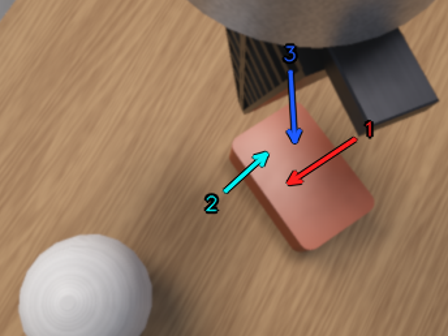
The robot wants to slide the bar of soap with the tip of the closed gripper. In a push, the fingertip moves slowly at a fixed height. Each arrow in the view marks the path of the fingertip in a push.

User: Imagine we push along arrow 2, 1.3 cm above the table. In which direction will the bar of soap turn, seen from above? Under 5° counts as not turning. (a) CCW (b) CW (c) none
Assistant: b
